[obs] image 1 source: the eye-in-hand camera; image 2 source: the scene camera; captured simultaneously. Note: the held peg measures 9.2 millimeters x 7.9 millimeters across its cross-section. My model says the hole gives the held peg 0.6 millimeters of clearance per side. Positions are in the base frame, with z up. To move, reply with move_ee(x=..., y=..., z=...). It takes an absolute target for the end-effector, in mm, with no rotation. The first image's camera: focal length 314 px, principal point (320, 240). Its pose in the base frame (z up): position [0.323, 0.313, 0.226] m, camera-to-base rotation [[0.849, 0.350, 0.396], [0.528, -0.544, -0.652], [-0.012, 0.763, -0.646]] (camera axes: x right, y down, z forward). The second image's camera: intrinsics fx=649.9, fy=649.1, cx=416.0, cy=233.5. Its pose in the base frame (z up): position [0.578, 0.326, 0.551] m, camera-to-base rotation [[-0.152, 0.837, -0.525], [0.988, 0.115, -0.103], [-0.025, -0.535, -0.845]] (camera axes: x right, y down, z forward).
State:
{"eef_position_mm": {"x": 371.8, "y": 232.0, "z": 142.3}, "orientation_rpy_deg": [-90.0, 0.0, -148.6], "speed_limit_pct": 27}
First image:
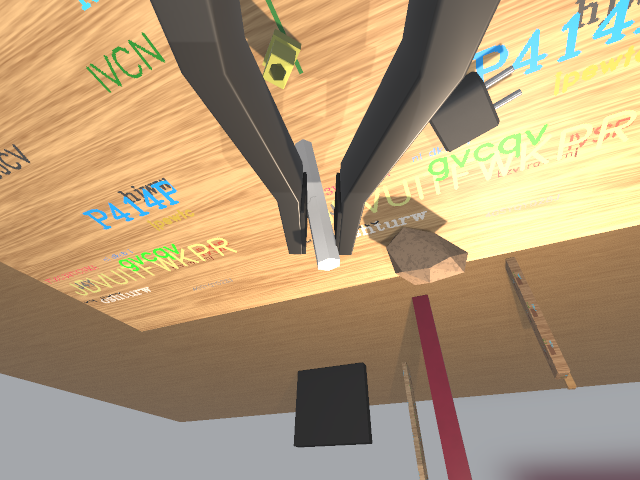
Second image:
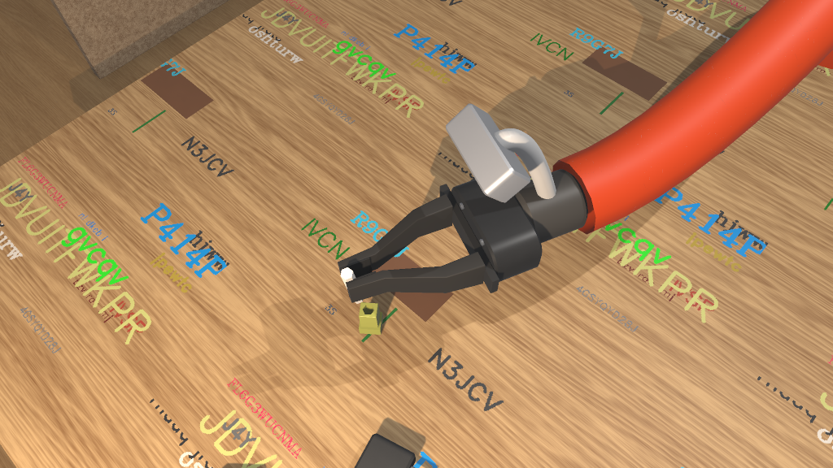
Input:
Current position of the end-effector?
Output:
{"x": 371.8, "y": 232.0, "z": 142.3}
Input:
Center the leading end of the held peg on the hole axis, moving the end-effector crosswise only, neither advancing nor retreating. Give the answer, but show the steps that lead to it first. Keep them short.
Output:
Now at {"x": 371.8, "y": 232.0, "z": 142.3}
Move by {"x": -19.9, "y": -1.2, "z": 0.0}
x: 371.8 - 19.9 = 351.9
y: 232.0 - 1.2 = 230.8
z: 142.3 + 0.0 = 142.3
=> move_ee(x=351.9, y=230.8, z=142.3)
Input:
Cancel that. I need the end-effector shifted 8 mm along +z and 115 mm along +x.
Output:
move_ee(x=486.8, y=232.0, z=150.3)
